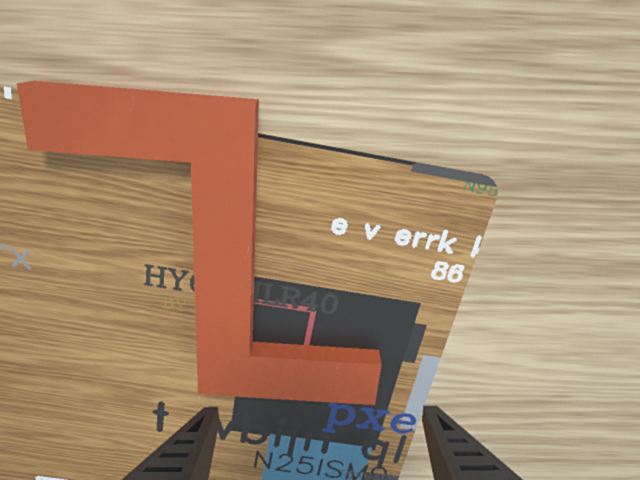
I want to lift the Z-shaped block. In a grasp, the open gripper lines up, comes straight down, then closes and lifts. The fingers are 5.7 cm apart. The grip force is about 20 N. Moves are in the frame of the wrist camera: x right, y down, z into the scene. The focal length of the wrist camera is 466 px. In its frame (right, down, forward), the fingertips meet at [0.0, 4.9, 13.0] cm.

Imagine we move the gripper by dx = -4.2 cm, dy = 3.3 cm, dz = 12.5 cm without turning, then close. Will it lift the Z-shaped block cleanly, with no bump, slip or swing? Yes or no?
No

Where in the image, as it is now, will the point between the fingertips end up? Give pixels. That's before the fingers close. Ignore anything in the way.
[243, 389]

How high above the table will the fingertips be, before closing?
0.8 cm

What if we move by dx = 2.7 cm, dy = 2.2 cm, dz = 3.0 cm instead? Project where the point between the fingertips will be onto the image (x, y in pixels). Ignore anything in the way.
[397, 444]

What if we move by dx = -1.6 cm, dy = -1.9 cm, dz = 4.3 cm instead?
[278, 320]
